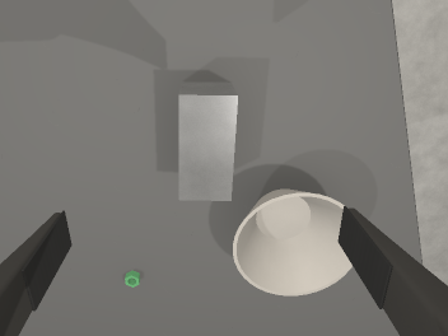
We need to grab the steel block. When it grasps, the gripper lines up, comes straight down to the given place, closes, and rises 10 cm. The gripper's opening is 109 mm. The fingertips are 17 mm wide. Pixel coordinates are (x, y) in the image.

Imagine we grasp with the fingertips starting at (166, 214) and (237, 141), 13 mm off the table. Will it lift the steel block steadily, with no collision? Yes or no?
No
